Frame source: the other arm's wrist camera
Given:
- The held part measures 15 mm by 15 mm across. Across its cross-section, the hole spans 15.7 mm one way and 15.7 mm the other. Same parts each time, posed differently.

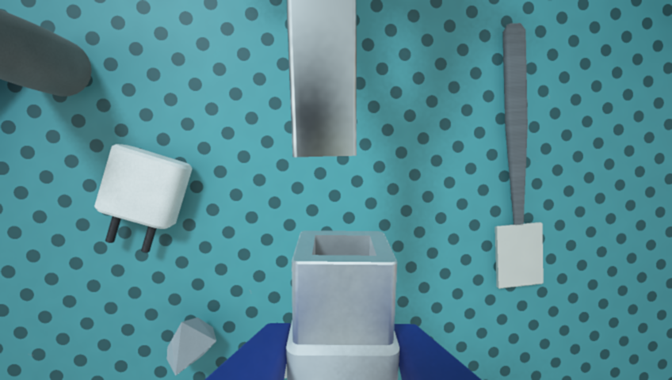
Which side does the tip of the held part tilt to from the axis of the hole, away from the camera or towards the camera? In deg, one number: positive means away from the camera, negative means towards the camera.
1
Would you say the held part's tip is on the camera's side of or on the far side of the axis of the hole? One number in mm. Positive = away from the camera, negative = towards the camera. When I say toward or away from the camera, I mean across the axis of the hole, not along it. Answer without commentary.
-0.3
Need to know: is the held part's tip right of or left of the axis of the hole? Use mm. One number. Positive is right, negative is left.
-5.5
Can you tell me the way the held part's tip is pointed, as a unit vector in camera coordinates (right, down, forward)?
[0.01, 0.98, 0.21]

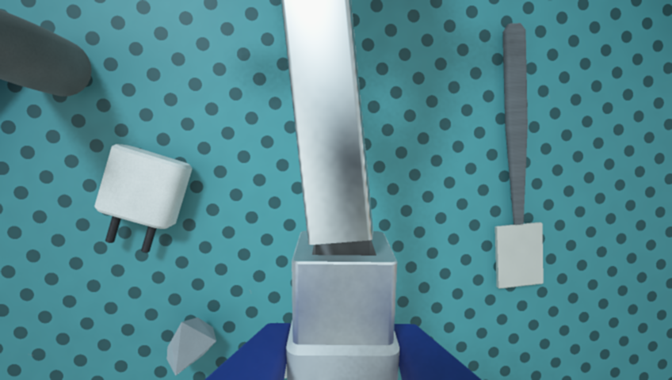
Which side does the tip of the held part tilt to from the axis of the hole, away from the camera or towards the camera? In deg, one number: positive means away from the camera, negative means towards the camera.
-6
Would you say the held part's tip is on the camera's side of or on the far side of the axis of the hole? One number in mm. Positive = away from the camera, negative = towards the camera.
-5.2
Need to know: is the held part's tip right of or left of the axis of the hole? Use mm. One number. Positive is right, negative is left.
-0.2
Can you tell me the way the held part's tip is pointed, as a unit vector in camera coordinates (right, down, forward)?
[0.10, 0.99, 0.08]

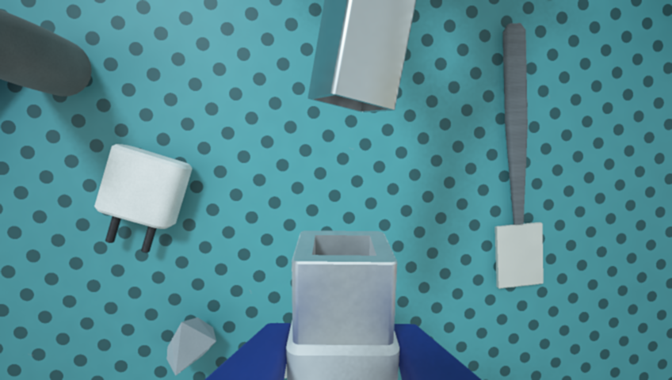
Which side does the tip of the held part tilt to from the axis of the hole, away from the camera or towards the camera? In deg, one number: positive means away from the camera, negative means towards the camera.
-5
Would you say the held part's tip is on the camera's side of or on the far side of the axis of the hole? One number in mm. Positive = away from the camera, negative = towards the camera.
-9.5
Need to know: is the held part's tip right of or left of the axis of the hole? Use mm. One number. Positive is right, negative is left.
0.9
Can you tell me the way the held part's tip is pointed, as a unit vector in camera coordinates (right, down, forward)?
[-0.18, 0.98, 0.10]
